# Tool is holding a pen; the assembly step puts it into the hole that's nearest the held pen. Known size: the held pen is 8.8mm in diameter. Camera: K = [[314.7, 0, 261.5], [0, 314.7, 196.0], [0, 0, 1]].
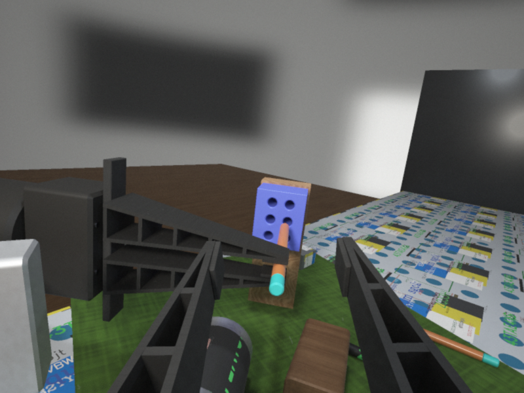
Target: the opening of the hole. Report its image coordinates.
(287, 222)
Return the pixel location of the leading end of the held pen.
(285, 223)
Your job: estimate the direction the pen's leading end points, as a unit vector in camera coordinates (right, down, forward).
[0.11, -0.20, 0.97]
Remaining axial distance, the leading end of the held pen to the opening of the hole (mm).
Unclear at this size: about 0 to 21 mm. A closer look would settle it.
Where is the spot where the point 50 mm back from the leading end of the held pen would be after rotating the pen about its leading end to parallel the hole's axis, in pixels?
(279, 238)
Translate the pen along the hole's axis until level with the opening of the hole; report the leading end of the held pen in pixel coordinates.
(285, 222)
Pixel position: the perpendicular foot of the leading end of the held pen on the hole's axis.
(287, 223)
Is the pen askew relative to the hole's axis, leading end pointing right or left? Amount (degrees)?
left, 3.2°
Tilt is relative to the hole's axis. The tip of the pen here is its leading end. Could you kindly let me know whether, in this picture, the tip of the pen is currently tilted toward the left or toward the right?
The tip is tilted toward the left.
